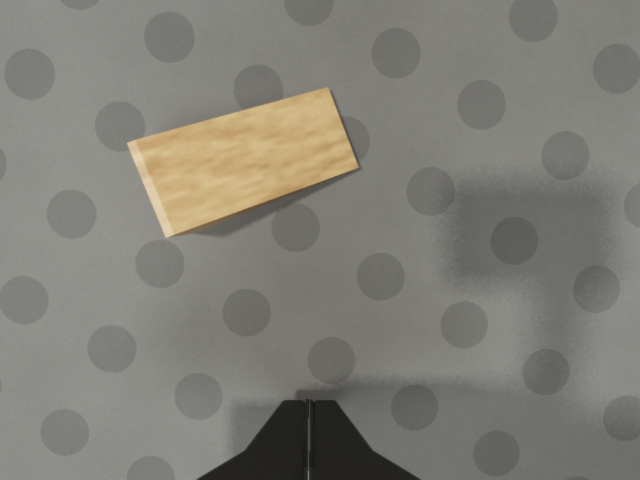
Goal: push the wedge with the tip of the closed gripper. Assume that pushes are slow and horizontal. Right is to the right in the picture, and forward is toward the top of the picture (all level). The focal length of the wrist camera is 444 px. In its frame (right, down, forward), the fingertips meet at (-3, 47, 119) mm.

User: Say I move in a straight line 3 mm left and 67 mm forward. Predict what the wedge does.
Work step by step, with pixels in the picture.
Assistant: The push goes from (309, 414) to (295, 164).
In the picture, it goes mostly up.
The center of mass is at (233, 167).
The push's line passes right of the center of mass.
Pushing up, right of the center of mass, turns it counterclockwise.
Answer: It slides, and turns counterclockwise by about 30° (seen from above).
